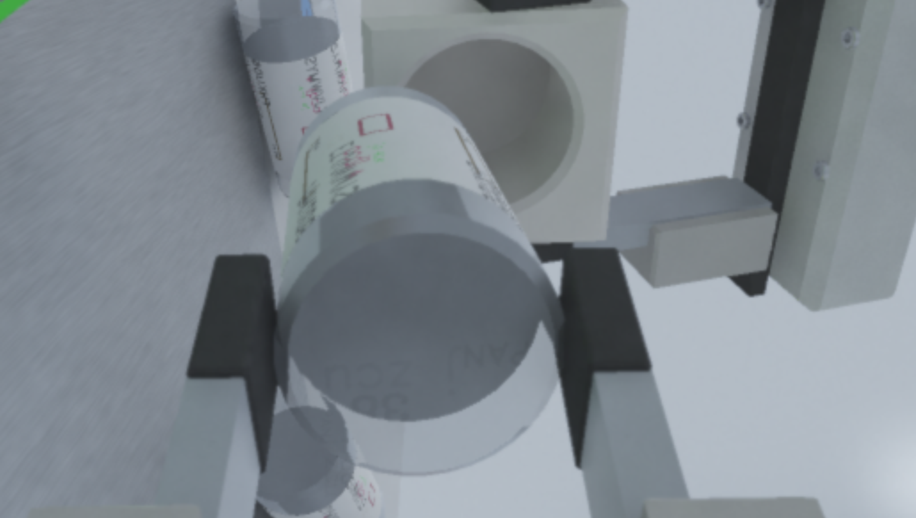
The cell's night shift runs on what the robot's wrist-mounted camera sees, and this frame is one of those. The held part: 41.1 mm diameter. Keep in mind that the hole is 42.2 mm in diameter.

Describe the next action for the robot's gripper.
Swing the held part's tail end 4° to the left and 8° further from the camera, pivoting on its leading end. Move the held part 23.6 mm to the right and 1.6 mm nearer to the camera. Then slide it straight in.
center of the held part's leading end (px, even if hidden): [385, 176]
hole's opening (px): [484, 131]
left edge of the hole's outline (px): [394, 147]
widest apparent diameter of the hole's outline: 184 px
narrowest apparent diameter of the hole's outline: 169 px
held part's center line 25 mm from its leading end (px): [392, 212]
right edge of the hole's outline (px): [575, 116]
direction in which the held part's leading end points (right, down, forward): [-0.07, -0.39, 0.92]
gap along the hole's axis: 11.9 mm
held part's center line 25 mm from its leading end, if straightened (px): [387, 229]
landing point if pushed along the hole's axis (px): [384, 155]
